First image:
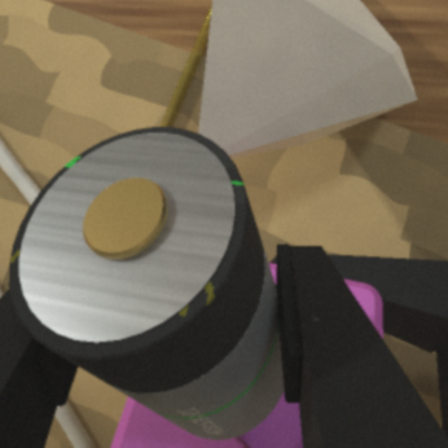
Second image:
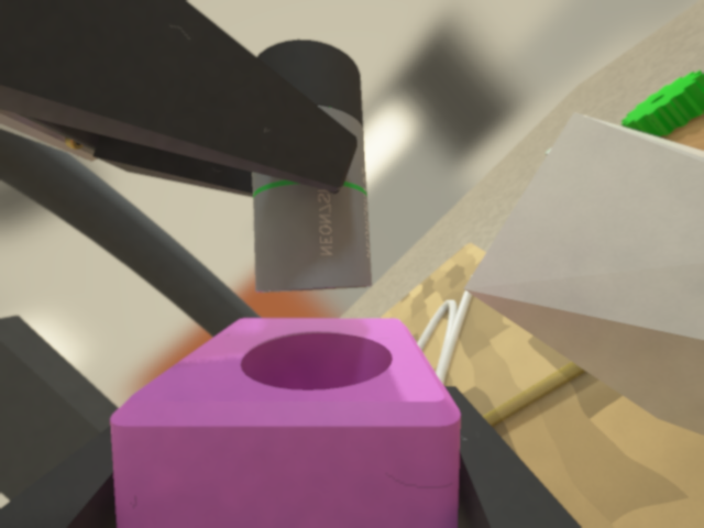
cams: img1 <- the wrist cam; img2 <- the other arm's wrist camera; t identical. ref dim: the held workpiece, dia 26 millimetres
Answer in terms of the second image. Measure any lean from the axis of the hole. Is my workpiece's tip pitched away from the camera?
No.
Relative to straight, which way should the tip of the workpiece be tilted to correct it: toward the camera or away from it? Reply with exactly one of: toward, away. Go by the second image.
away
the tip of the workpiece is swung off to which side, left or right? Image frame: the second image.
right
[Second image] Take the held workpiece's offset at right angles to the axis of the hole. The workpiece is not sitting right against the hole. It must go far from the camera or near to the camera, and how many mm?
Near to the camera, by 12.5 mm.
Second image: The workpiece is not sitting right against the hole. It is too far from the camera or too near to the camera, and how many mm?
Too far from the camera, by 12.5 mm.
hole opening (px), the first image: (286,369)
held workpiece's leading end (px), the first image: (222,350)
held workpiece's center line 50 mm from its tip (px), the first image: (127,218)
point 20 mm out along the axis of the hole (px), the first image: (293,337)
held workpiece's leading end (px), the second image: (315,290)
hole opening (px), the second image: (318,354)
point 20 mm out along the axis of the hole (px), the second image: (317,249)
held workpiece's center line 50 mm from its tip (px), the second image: (306,81)
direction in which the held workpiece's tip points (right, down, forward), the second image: [0.05, 1.00, -0.08]
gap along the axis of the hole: 10.5 mm
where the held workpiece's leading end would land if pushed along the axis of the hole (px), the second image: (315,335)
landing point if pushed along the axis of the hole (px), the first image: (224,365)
